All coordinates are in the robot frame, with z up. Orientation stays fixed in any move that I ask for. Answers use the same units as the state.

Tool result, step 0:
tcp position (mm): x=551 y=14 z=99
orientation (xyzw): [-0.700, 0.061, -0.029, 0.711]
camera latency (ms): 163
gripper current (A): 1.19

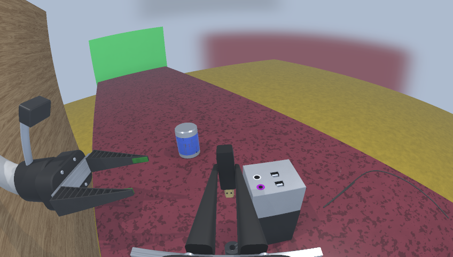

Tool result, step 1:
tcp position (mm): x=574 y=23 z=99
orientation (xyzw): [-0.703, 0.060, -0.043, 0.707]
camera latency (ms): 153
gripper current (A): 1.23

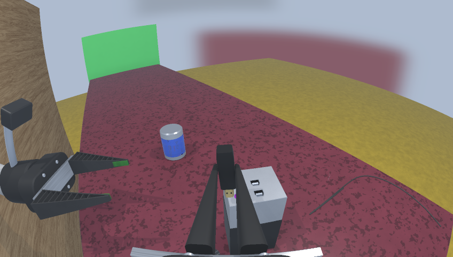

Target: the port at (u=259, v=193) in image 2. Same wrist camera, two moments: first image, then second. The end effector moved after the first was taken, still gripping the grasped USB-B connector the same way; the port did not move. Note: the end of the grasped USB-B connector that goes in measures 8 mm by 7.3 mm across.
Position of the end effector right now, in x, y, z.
x=574 y=23 z=99
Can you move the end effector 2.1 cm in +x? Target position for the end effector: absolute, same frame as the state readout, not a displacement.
x=595 y=23 z=99
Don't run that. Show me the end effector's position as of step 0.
x=551 y=14 z=99
